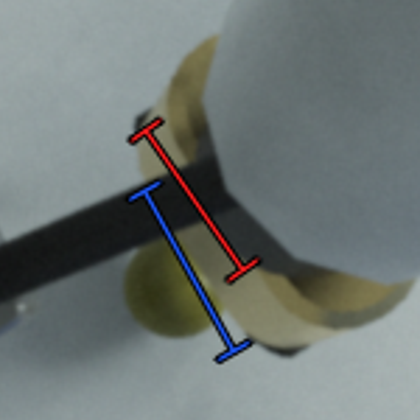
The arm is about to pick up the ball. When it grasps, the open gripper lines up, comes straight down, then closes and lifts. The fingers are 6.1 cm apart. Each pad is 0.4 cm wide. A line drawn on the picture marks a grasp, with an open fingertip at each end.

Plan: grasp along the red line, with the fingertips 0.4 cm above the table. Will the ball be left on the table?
Yes
